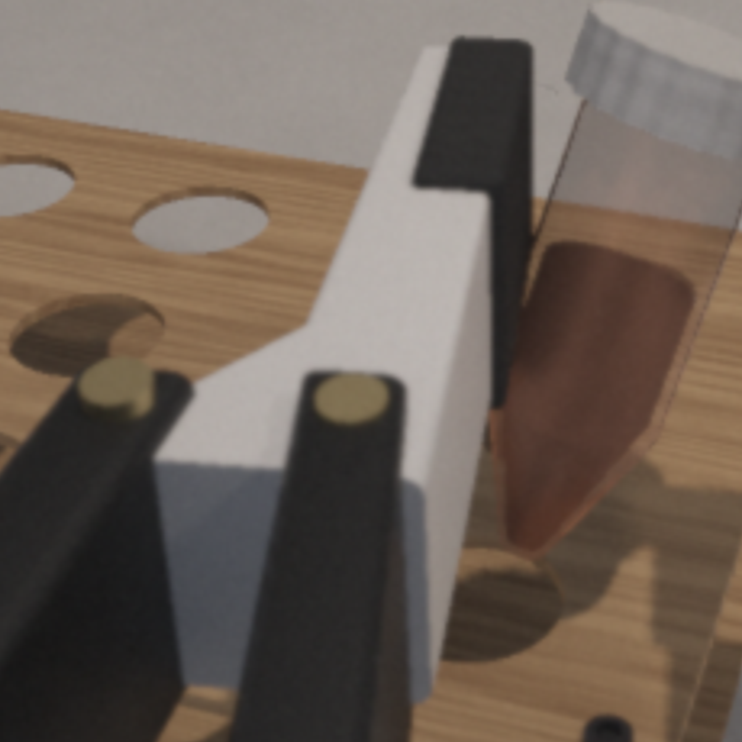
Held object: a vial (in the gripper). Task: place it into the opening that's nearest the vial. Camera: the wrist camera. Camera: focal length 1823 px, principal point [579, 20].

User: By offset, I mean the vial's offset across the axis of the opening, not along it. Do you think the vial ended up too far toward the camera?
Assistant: Yes
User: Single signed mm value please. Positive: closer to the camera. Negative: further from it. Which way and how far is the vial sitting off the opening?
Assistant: 2
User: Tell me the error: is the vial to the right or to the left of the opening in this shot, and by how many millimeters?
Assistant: To the right, 4 millimeters
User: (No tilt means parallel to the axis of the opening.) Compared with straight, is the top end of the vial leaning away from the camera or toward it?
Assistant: Away
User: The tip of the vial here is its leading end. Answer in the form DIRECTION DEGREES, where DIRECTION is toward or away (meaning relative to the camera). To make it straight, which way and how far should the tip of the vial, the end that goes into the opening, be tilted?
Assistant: away 10.9
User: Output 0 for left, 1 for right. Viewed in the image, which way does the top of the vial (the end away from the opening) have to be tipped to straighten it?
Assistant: 0
